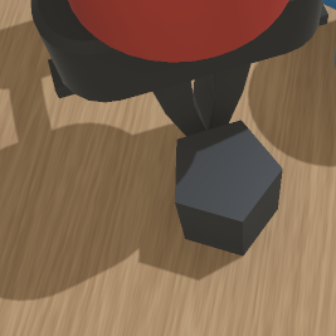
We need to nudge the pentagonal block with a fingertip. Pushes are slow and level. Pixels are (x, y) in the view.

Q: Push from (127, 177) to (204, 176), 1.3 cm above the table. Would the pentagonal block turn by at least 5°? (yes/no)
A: yes
